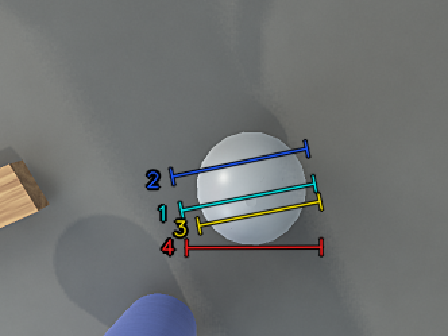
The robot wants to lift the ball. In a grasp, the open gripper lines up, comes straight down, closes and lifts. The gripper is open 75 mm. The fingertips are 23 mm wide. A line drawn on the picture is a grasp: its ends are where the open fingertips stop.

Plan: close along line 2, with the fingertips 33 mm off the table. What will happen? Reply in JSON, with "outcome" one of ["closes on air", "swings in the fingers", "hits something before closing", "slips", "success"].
{"outcome": "success"}
